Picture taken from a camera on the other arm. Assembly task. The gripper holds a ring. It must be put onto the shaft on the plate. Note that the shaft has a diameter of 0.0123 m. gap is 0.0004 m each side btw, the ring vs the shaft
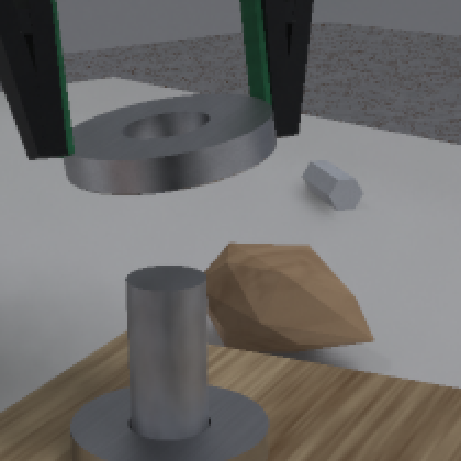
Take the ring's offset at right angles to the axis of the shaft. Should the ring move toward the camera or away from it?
toward
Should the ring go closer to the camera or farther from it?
Closer
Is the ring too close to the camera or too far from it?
Too far
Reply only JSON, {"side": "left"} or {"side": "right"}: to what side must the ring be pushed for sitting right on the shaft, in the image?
{"side": "left"}
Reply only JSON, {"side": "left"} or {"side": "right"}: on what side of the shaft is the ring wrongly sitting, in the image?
{"side": "right"}
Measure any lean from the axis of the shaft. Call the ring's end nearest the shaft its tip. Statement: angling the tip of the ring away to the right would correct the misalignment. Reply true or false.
false
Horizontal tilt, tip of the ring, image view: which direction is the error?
Right
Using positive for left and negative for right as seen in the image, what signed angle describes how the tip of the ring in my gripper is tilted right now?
-8°
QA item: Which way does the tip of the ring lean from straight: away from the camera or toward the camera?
The tip leans 4° away from the camera.
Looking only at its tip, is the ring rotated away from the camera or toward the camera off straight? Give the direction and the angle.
Away from the camera, 4°
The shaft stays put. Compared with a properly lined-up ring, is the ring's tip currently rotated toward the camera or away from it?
The tip is rotated 4° away from the camera.
